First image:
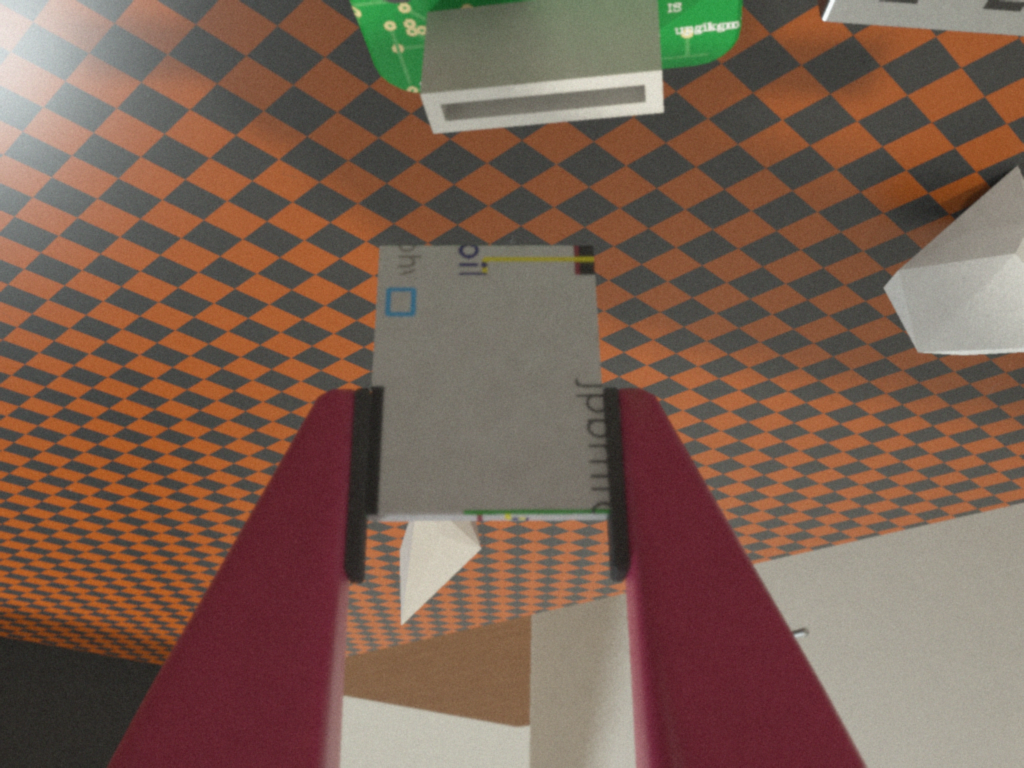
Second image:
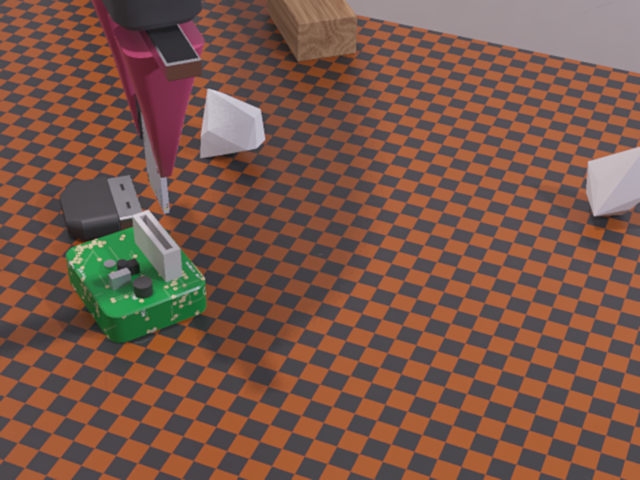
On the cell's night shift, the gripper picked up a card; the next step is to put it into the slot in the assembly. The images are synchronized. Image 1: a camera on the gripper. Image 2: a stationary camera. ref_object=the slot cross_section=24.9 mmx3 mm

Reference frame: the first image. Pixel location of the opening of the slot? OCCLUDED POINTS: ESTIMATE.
(542, 103)
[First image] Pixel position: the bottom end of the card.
(486, 250)
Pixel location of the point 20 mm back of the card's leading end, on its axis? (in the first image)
(487, 408)
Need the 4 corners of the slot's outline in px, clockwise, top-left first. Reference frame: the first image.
(440, 104), (645, 84), (646, 102), (445, 121)
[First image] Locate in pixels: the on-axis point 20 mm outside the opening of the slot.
(540, 238)
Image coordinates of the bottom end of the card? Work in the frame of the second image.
(158, 196)
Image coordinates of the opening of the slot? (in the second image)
(155, 231)
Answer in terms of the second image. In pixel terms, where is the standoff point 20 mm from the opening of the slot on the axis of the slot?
(152, 190)
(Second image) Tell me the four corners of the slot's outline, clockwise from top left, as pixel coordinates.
(138, 216), (145, 214), (173, 247), (166, 250)
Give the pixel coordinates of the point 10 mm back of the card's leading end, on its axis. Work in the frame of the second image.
(156, 174)
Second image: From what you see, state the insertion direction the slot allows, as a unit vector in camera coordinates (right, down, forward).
[-0.01, 0.79, 0.62]
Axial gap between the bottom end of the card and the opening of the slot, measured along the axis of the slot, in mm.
21.1 mm
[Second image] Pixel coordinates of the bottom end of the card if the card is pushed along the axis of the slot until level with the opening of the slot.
(162, 240)
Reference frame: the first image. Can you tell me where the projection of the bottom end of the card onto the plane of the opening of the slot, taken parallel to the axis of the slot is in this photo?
(492, 108)
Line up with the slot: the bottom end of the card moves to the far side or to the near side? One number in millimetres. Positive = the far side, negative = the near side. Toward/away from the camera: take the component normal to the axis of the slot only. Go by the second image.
+5.7
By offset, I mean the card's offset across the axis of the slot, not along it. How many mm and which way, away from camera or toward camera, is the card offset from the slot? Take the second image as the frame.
5.7 mm toward the camera.
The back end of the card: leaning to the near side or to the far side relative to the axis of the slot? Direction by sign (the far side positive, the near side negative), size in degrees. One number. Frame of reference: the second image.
+2.1
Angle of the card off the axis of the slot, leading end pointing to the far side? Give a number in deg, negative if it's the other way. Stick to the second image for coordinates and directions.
-2.1
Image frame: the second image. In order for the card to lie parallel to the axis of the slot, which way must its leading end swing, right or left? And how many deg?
0.8° left
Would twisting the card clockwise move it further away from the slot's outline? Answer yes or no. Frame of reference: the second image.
Yes
